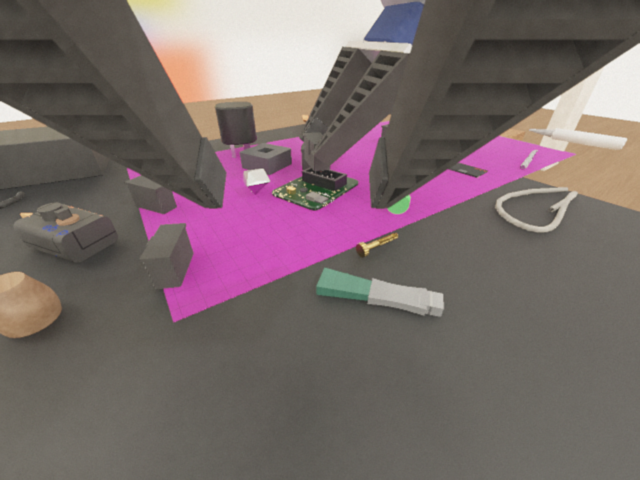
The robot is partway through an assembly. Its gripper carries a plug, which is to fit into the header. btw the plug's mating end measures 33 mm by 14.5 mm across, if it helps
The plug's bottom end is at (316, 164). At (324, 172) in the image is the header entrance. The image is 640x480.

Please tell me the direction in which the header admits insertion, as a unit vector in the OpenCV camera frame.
[0.00, 0.82, 0.58]

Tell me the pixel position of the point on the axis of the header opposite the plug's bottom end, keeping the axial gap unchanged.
(324, 160)

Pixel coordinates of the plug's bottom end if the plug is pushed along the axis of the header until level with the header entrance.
(317, 176)

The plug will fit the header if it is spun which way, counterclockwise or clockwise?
counterclockwise

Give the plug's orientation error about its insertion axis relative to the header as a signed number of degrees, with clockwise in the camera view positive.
35.8°

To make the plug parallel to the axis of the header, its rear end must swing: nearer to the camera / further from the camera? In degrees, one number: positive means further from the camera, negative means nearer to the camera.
-0.9

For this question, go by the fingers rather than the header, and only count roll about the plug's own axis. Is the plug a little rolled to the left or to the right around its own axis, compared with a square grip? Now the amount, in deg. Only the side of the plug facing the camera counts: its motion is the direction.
0.0°

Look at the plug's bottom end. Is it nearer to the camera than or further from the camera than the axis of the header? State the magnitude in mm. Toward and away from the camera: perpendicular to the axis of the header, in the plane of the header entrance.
Unclear from this view: probably between 14.0 mm nearer and 3.0 mm nearer. I'd look again from closer, or from another side.

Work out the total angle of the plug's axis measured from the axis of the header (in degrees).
1.1°
